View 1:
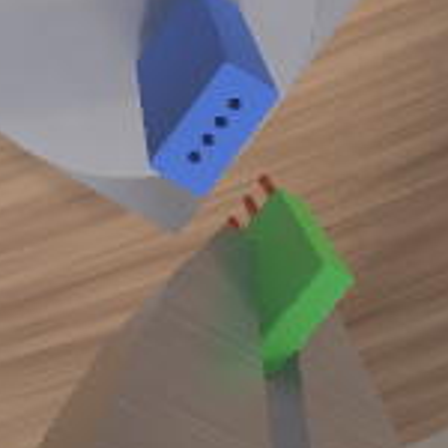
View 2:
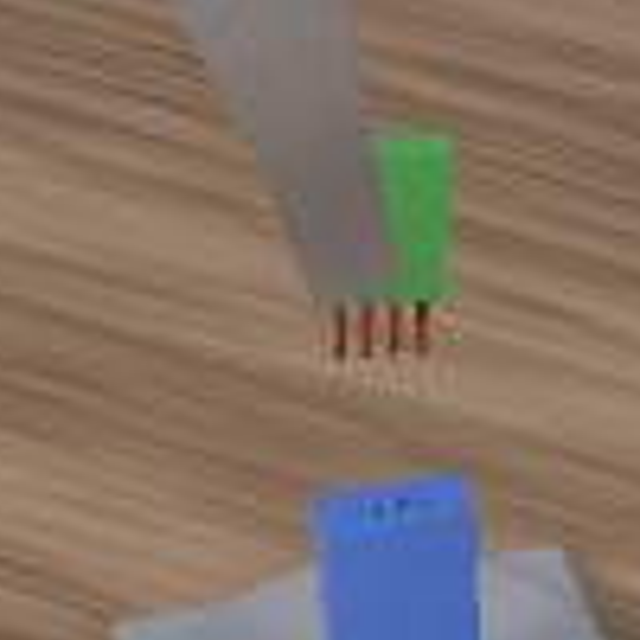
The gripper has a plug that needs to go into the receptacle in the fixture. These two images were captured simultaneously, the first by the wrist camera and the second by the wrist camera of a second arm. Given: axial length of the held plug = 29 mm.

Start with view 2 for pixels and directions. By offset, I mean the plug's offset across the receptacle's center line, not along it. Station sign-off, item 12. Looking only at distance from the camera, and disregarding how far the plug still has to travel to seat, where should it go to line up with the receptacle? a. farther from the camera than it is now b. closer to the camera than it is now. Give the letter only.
a

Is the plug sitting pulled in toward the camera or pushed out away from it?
Pulled in toward the camera, 1.0 mm.
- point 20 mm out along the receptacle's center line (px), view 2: [383, 378]
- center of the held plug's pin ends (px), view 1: [239, 210]
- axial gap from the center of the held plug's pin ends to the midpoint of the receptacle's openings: 24.1 mm
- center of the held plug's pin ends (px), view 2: [380, 354]
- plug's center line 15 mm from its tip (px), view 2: [382, 251]
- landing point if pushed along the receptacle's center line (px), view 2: [391, 509]
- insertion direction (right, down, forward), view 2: [0.02, 0.77, 0.64]
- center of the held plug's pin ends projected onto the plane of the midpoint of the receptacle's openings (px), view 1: [218, 136]
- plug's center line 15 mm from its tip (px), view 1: [266, 263]

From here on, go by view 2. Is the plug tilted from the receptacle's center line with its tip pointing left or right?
left
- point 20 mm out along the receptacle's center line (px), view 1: [231, 190]
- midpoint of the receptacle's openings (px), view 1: [214, 131]
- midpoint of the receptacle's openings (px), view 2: [392, 504]

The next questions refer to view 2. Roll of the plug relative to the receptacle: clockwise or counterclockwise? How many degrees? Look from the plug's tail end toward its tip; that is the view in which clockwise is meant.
2° clockwise

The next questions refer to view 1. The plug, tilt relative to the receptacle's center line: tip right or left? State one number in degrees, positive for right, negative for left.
-5

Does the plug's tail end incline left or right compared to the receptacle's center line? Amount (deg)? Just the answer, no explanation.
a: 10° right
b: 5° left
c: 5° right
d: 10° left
c

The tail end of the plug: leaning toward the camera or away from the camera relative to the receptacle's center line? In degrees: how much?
1° toward
